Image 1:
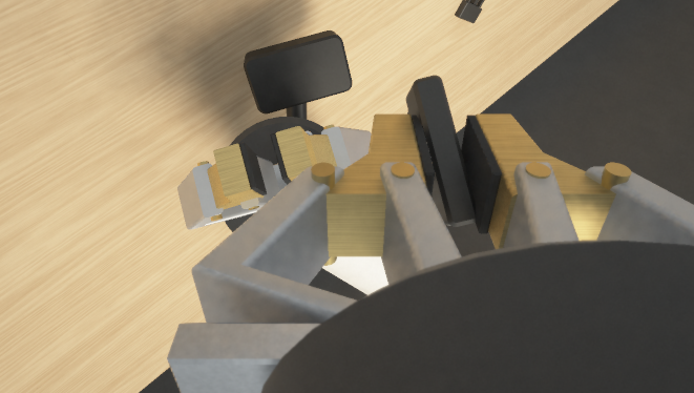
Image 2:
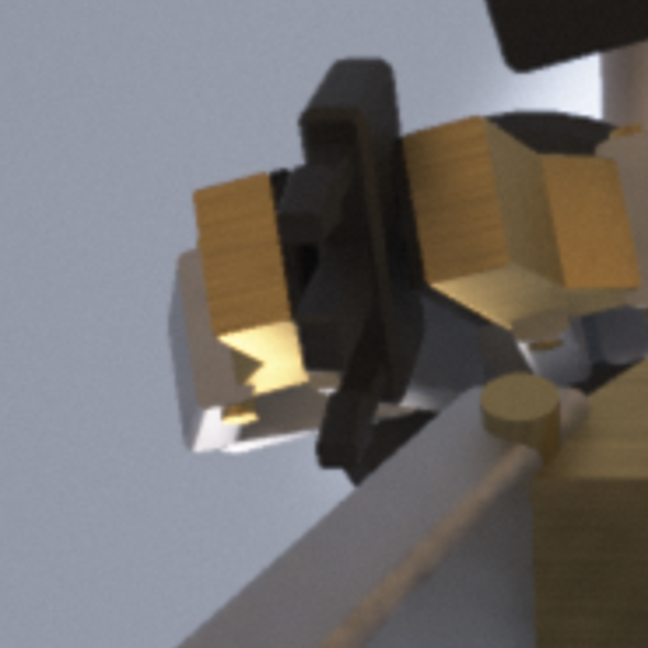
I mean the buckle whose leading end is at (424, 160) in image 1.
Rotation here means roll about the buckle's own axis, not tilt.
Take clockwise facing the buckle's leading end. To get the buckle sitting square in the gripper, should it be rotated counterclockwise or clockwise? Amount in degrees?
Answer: 14° counterclockwise
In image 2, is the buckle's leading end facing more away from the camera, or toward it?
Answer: toward
